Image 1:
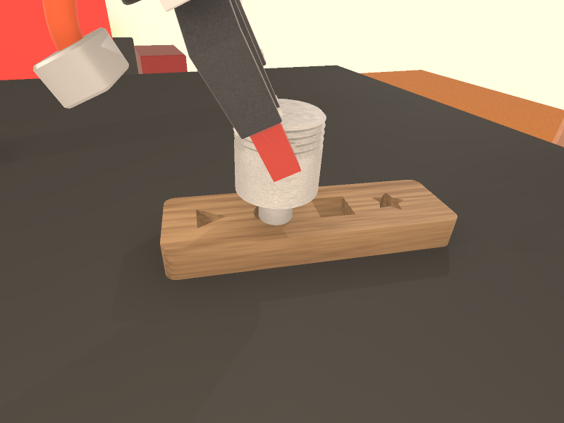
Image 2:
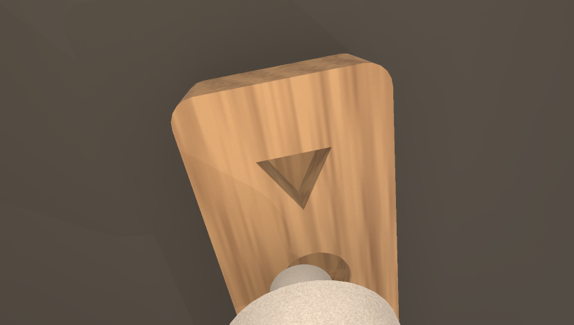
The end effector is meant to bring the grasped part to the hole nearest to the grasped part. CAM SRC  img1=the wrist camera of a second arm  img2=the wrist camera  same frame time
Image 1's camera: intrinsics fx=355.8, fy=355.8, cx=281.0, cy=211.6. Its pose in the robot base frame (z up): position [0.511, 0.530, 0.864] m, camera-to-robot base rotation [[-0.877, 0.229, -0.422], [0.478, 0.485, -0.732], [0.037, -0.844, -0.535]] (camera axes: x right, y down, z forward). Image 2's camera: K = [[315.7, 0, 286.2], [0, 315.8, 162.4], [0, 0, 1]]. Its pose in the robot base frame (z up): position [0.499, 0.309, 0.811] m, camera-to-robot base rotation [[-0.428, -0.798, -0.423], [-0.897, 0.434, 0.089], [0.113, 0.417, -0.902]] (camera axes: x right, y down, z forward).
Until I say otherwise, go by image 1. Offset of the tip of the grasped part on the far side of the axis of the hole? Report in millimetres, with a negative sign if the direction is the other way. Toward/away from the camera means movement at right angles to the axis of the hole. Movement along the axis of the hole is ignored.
-6

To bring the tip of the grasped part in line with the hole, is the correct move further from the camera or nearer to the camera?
Further

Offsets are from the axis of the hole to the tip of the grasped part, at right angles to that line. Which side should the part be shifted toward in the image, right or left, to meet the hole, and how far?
Left, 3 mm
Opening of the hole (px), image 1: (271,211)
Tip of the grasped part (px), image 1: (275,215)
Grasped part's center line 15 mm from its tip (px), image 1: (276,198)
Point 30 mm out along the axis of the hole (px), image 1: (272,176)
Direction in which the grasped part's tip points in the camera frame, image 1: [-0.05, 0.84, 0.55]
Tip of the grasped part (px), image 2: (301,287)
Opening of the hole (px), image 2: (316,280)
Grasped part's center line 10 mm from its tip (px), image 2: (305,308)
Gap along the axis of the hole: 0 mm
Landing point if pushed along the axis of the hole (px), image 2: (301,286)
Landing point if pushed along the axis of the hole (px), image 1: (275,216)

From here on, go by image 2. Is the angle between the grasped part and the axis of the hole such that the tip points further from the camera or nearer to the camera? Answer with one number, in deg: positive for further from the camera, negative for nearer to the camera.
0
